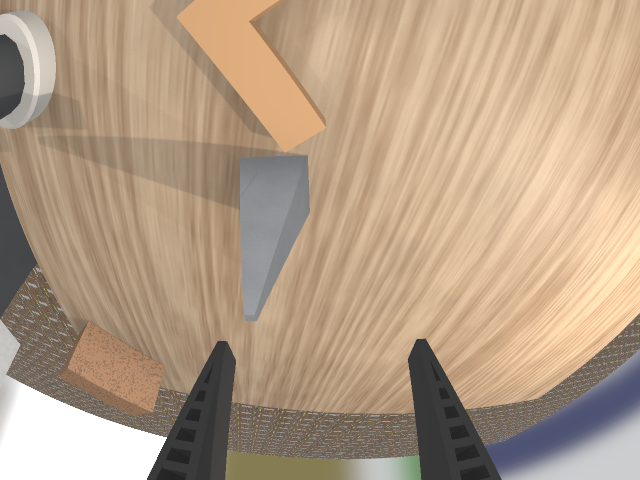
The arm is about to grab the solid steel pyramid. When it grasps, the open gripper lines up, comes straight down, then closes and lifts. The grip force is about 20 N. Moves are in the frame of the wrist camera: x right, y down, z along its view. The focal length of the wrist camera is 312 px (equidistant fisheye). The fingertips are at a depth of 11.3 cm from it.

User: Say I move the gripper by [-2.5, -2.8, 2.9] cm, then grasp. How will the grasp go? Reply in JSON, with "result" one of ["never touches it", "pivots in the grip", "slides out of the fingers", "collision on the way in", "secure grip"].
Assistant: {"result": "secure grip"}

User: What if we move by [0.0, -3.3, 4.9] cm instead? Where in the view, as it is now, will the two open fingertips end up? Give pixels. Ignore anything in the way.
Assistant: [254, 258] and [387, 257]

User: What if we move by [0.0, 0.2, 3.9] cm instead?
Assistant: [251, 329] and [389, 327]

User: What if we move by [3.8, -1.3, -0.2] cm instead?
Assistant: [330, 324] and [499, 313]
